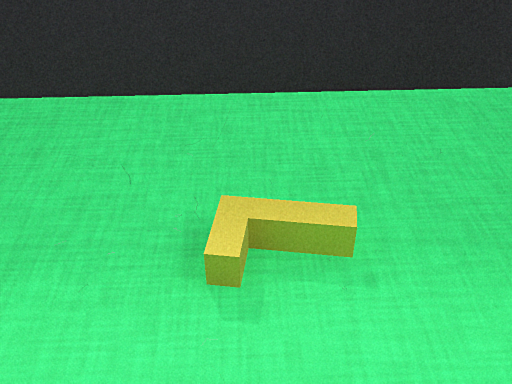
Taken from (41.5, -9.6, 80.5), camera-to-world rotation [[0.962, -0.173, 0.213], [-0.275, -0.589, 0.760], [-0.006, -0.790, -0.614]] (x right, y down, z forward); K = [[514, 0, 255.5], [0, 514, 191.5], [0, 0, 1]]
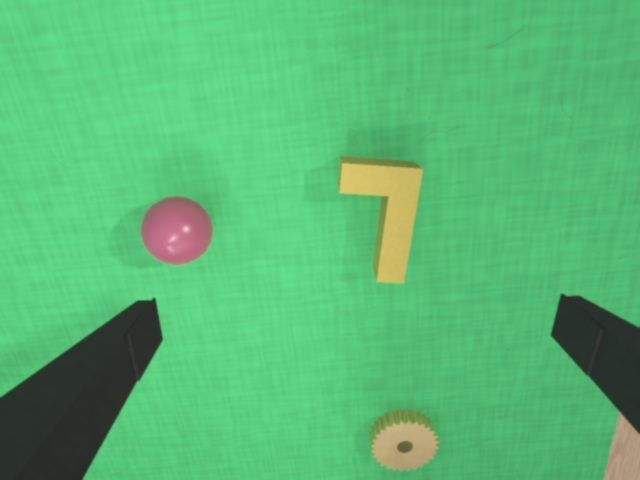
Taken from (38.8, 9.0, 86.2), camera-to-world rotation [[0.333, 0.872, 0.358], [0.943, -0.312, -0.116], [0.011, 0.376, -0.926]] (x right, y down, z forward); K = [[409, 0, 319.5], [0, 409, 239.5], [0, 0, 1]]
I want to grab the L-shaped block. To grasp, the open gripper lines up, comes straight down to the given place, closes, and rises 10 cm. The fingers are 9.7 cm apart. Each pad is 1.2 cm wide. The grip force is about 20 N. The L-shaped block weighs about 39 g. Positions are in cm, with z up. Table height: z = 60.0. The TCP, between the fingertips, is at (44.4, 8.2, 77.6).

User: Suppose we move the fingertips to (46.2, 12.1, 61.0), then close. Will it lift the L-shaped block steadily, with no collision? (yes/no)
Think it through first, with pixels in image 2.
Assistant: Open fingertips: (323, 176) and (477, 175)
Their height above the table: 1.0 cm
Way in: clear.
The fingers overlap it by 1.3 cm from their tips.
Width at the pads: 5.0 cm
Once gripped, the pads press on it about 5° from head-on.
Weight: about 39 g
Center of mass: (386, 209), 2.2 cm horizontally from the middle of where it's gripped
The pads can hold that.
Answer: yes
